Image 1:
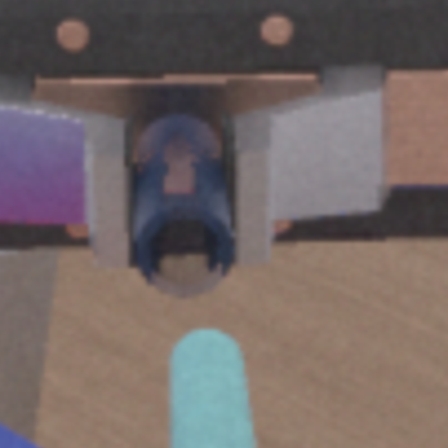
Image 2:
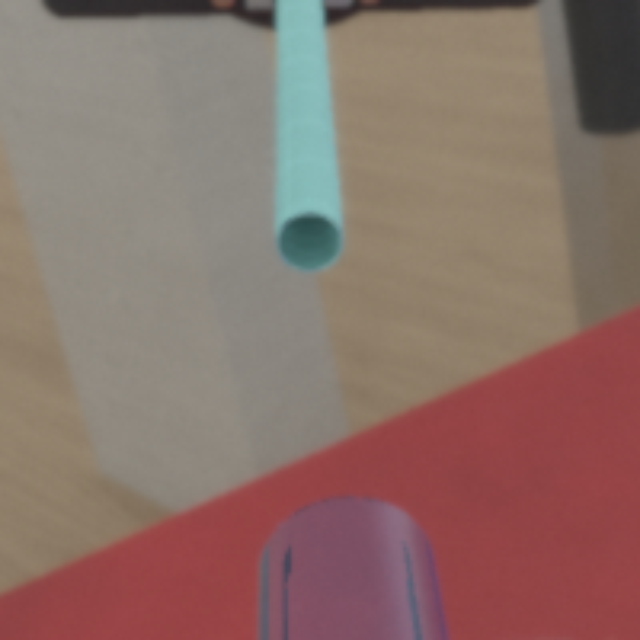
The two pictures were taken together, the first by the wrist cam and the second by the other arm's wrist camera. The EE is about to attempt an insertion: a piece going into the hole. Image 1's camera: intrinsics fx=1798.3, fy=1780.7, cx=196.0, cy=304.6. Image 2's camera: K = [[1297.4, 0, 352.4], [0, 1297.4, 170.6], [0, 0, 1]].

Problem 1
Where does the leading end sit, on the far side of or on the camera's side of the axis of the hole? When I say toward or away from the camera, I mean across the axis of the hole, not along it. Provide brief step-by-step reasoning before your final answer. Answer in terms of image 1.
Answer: Image 1: leading end at (206, 363), hole at (184, 252)
Image 2: leading end at (309, 242), hole at (346, 568)
Let g be the gap along the axis, d the offset away from image 1's camera, and s the offset to the right in image 1
s ≈ 1.6 mm
In image 1 it looks 12.1 mm out along the axis: 0.32 g + 0.95 d - 0.01 s = 12.1
In image 2 it looks 35.4 mm out along the axis: 0.61 g - 0.79 d + 0.08 s = 35.4
Solving: g = 51.8 mm, d = -4.7 mm
So: camera's side
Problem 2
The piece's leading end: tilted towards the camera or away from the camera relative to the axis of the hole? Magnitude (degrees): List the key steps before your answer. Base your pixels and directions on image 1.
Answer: Leading end at (206, 363)
20 mm back along its center line: (211, 425)
If it were straight, that would be at (213, 440)
The difference has a component of 15.4 px towards the camera
At about 9.43 px/mm, that's 15.4 / 9.43 = 1.6 mm
Its tail end leans asin(1.6 / 20) = 5° that way, so its leading end points away from the camera
So: away, 5°
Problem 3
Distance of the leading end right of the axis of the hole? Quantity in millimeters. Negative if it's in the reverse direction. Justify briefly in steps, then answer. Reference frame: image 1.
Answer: Leading end at (206, 363), hole at (184, 252)
Gap along the axis ≈ 52.1 mm
Pushed straight in, it lands at (194, 219)
Its miss has a component of 12.2 px right
Scale that way ≈ 7.45 px/mm
Offset = 12.2 / 7.45 = 1.6 mm
So: 1.6
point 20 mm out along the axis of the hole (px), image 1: (187, 302)
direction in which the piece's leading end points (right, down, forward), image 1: [-0.02, -0.27, 0.96]
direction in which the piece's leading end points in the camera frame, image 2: [0.05, 0.42, -0.91]
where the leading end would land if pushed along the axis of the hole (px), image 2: (327, 517)
